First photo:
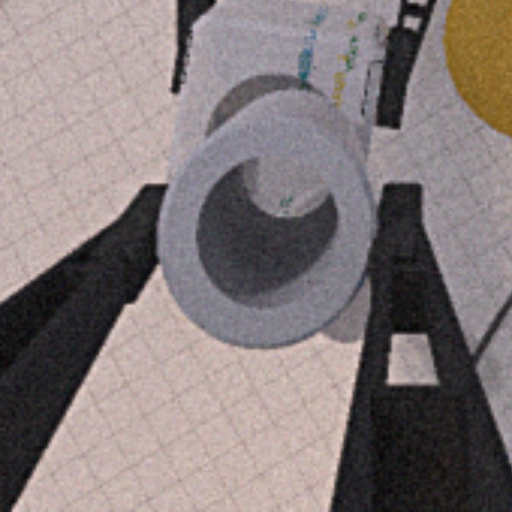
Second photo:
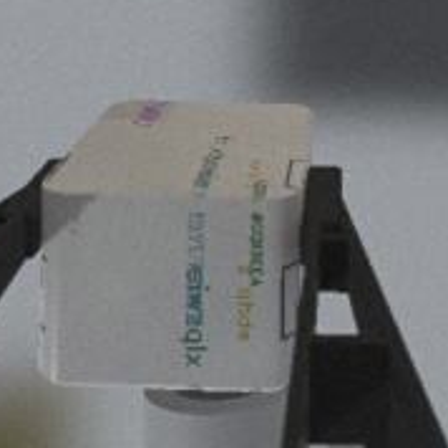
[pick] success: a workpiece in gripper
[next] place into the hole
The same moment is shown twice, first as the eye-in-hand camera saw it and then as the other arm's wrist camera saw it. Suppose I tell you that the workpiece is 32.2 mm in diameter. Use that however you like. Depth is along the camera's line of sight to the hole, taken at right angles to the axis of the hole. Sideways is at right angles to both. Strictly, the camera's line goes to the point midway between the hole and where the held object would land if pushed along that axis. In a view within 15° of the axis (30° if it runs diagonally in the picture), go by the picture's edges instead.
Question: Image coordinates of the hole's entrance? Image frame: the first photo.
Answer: (274, 144)

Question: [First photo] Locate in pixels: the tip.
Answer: (290, 166)

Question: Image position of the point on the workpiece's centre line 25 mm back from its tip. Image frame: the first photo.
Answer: (284, 182)

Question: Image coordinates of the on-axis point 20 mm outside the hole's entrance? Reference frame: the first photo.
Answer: (259, 174)

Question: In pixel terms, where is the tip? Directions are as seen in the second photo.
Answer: (224, 377)

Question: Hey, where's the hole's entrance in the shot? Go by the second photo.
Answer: (198, 307)

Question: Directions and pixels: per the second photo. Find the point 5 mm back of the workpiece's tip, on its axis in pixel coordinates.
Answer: (224, 405)

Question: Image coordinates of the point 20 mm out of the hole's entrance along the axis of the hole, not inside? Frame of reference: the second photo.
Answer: (196, 405)

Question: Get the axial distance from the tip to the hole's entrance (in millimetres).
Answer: 13.8

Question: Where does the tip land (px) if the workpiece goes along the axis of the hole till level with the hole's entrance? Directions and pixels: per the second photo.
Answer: (225, 309)

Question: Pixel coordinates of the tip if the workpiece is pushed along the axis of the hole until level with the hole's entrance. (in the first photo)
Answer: (298, 146)

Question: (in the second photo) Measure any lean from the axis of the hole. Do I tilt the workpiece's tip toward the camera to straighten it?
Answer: Yes.

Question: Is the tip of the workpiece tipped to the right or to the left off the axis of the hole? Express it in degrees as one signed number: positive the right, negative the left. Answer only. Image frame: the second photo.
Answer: -2

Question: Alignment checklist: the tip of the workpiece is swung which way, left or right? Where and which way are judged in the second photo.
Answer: left

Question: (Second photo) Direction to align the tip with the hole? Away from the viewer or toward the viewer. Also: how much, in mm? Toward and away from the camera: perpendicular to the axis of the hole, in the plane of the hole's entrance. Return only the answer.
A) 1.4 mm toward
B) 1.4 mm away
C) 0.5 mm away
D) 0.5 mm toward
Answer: B

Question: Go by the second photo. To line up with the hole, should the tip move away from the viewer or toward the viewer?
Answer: away
